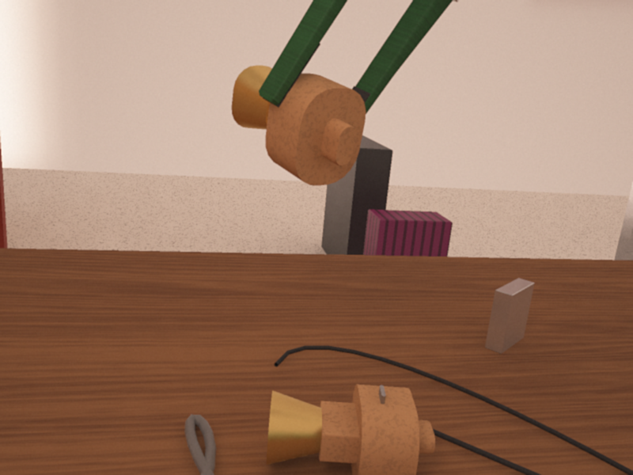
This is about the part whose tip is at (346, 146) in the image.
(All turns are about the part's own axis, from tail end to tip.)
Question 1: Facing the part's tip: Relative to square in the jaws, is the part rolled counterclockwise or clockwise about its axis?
counterclockwise
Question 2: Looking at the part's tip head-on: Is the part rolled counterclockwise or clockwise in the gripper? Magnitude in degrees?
32° counterclockwise
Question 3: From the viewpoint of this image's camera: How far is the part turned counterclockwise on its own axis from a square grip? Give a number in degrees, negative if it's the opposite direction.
32
